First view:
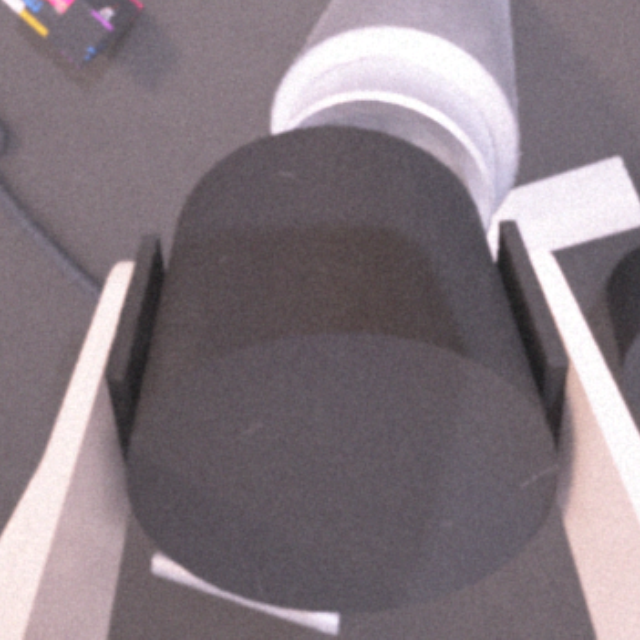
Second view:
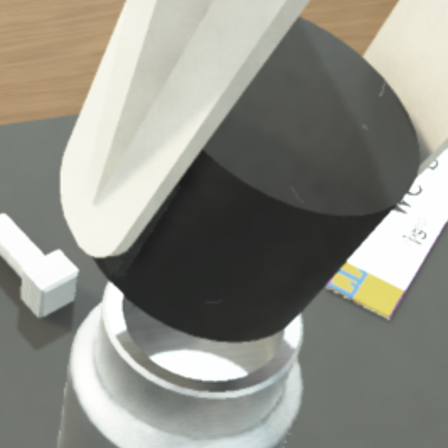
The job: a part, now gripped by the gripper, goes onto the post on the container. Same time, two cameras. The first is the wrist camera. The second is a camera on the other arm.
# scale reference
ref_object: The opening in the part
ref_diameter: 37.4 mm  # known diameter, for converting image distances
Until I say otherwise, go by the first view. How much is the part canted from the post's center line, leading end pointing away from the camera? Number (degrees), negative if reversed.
-4
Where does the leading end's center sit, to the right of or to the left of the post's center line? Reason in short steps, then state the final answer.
Leading end at (328, 254), post at (376, 198)
Gap along the axis ≈ 18.4 mm
Pushed straight on, it lands at (351, 181)
Its miss has a component of 28.2 px to the left
Scale that way ≈ 6.47 px/mm
Offset = 28.2 / 6.47 = 4.4 mm
=> left
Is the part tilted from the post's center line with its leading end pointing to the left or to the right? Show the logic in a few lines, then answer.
Leading end at (328, 254)
30 mm back along its center line: (339, 478)
If it were straight, that would be at (268, 443)
The difference has a component of 79.1 px to the right
At about 10.45 px/mm, that's 79.1 / 10.45 = 7.6 mm
Its back end leans asin(7.6 / 30) = 15° that way, so its leading end points to the left
=> left
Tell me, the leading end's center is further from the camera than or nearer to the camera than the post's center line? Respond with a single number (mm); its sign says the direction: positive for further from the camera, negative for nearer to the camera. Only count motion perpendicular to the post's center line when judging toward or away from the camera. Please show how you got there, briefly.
The first view: leading end at (328, 254), post at (376, 198)
The second view: leading end at (196, 236), post at (203, 311)
Let g be the gap along the axis, d the offset away from the first view's camera, and s the offset to the right in the first view
s ≈ -4.4 mm
In the first view it looks 8.7 mm out along the axis: 0.55 g + 0.83 d + 0.03 s = 8.7
In the second view it looks 11.5 mm out along the axis: 0.64 g - 0.69 d + 0.34 s = 11.5
Solving: g = 18.5 mm, d = -1.6 mm
=> -1.6
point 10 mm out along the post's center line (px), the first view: (366, 237)
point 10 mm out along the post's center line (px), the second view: (214, 275)
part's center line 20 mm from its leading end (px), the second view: (253, 153)
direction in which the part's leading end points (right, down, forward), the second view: [-0.32, 0.55, 0.77]
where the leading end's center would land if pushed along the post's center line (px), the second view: (177, 306)
